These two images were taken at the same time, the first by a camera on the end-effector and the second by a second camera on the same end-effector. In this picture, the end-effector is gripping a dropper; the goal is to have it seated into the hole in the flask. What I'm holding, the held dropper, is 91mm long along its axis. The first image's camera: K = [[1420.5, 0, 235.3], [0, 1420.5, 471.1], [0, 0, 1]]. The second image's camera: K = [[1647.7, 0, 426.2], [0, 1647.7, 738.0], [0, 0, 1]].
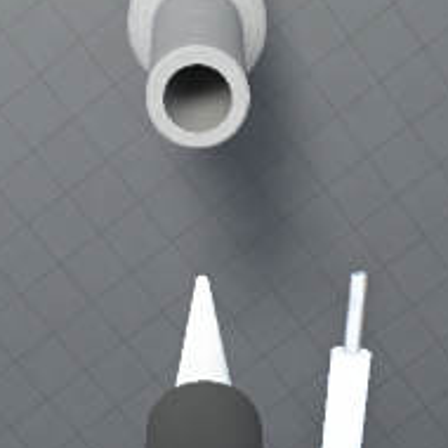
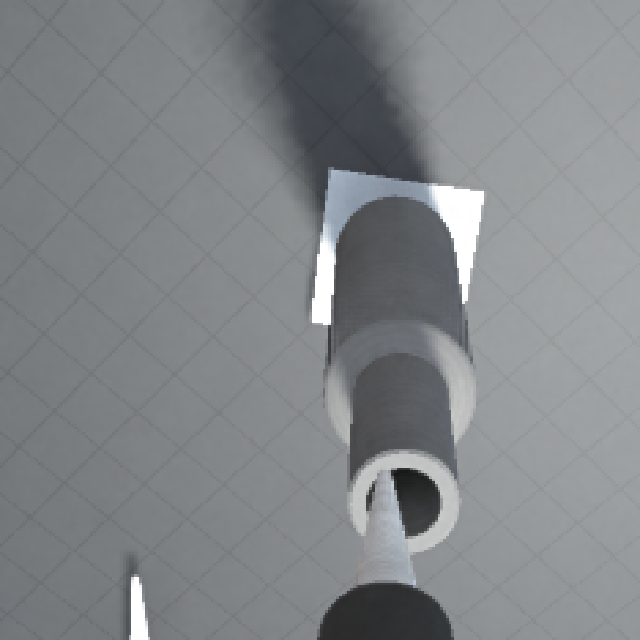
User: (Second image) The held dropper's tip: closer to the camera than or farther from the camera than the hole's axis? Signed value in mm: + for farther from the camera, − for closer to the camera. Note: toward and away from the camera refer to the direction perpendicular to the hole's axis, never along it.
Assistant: -13.6

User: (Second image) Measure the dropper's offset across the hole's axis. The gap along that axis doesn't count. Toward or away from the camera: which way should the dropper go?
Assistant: Away from the camera
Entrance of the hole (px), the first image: (197, 98)
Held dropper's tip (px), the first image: (202, 281)
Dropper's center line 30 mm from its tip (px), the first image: (203, 403)
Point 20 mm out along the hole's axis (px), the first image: (197, 148)
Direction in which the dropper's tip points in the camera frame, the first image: [-0.02, -0.51, 0.86]
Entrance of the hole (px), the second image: (403, 503)
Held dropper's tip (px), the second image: (384, 475)
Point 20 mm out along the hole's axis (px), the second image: (406, 577)
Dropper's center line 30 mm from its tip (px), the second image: (385, 611)
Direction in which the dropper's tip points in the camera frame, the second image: [-0.02, -0.51, 0.86]
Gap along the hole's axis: 25.7 mm
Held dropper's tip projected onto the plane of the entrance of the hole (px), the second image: (383, 389)
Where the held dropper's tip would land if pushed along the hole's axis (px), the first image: (201, 203)
